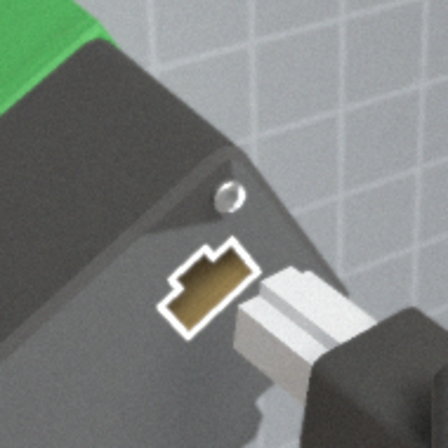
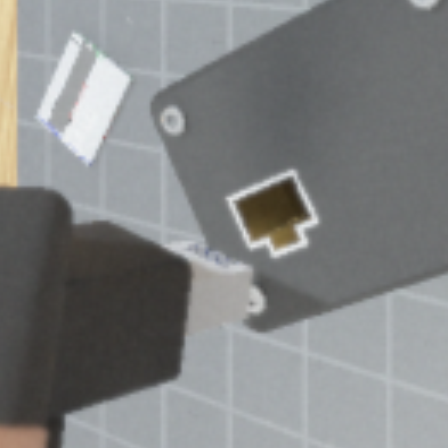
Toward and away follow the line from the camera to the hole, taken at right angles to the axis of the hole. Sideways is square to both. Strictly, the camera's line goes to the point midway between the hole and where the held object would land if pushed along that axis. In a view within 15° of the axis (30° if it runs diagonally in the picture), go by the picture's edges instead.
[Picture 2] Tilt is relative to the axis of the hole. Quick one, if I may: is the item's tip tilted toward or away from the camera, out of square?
Toward
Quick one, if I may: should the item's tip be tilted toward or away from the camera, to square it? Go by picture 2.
Away
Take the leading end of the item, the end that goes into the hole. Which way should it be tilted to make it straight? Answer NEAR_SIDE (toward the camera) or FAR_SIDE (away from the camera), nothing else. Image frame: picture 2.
FAR_SIDE
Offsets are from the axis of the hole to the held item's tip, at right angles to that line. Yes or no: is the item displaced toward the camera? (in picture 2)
No
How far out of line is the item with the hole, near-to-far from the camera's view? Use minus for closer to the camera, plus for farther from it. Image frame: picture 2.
+4 mm
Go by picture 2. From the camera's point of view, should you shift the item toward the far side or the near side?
The near side
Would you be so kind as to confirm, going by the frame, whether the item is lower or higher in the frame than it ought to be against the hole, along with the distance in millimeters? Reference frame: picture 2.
Lower, 4 mm
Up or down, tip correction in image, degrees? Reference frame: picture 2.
Up 12°
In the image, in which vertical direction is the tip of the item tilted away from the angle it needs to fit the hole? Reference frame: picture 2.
Down
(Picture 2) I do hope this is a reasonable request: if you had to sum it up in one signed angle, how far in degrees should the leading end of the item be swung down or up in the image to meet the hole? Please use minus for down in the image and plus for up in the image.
+12°
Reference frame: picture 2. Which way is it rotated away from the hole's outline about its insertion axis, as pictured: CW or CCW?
CW
